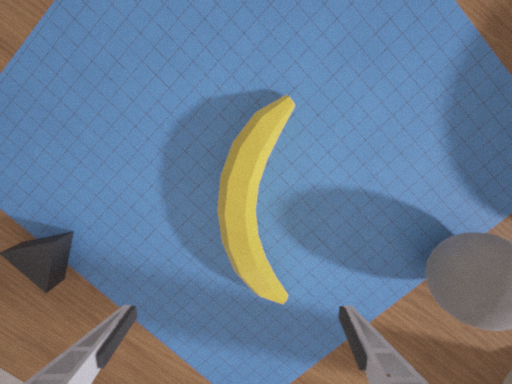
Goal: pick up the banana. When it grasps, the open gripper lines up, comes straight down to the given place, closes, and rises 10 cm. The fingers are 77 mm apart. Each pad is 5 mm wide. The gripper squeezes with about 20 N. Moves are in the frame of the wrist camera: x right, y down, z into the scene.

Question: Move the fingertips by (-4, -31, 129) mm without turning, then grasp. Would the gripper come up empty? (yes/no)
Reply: no

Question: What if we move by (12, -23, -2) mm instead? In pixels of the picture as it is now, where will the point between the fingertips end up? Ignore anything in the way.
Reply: (268, 252)

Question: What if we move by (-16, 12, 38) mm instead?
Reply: (210, 304)

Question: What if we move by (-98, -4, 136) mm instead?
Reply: (134, 240)

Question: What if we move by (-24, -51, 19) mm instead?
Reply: (186, 180)

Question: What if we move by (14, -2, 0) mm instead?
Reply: (272, 305)

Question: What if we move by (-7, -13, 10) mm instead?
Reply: (221, 271)

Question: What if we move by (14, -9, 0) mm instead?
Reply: (273, 288)
